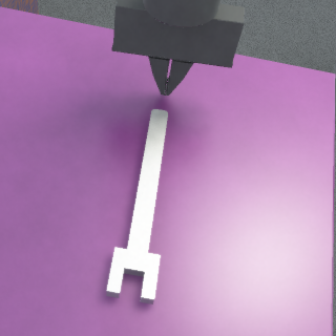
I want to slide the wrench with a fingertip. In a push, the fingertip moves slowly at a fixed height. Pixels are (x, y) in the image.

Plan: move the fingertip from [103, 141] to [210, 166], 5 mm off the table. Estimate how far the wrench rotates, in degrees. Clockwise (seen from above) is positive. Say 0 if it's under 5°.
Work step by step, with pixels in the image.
In the image, it goes mostly right.
The center of mass is at [145, 201].
The push's line passes above the center of mass.
Pushing right, above the center of mass, turns it clockwise.
Answer: 34
